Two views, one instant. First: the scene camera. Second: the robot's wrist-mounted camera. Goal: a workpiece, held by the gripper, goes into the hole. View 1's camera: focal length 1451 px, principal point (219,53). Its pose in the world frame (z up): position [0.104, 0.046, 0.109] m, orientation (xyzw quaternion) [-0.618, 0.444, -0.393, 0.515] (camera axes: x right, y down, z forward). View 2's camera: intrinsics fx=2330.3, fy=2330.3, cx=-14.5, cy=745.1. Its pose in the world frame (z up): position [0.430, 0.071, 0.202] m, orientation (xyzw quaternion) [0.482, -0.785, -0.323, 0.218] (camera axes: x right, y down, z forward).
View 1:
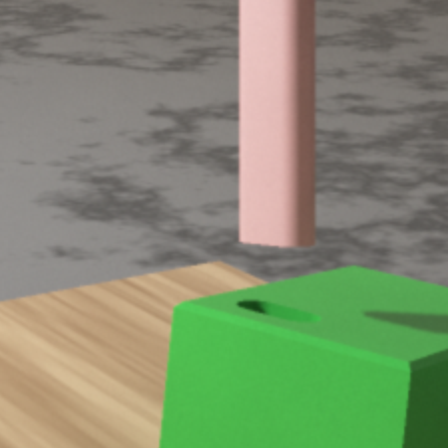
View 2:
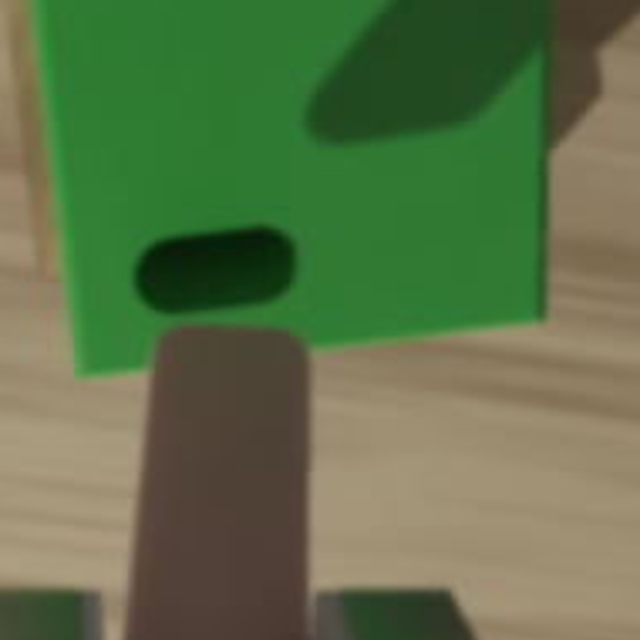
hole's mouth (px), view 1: (278,311)
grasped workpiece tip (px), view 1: (277,242)
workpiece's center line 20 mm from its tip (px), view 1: (277,113)
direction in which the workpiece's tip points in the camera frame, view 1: [0.00, 1.00, -0.01]
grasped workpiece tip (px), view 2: (230,359)
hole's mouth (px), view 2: (216,271)
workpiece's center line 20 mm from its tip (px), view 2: (223,492)
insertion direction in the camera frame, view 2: [-0.01, -0.62, 0.78]
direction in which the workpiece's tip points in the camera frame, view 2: [0.11, -0.64, 0.76]
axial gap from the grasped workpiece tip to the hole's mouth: 11.1 mm
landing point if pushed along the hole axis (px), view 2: (218,296)
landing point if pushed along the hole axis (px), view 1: (269,313)
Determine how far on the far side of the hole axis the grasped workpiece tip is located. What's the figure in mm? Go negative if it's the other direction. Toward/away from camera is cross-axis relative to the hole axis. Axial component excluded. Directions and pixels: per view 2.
2.4
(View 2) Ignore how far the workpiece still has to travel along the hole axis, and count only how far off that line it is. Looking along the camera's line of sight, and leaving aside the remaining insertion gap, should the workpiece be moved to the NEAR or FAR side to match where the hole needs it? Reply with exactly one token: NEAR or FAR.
NEAR
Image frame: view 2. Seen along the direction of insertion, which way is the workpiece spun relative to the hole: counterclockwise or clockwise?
It's spun clockwise.
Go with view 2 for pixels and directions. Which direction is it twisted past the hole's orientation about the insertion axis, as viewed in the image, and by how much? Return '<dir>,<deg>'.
clockwise,8
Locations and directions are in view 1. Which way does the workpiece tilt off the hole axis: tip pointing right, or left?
right
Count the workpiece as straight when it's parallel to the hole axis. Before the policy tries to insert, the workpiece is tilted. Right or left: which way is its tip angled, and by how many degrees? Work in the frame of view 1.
Right, 6 degrees
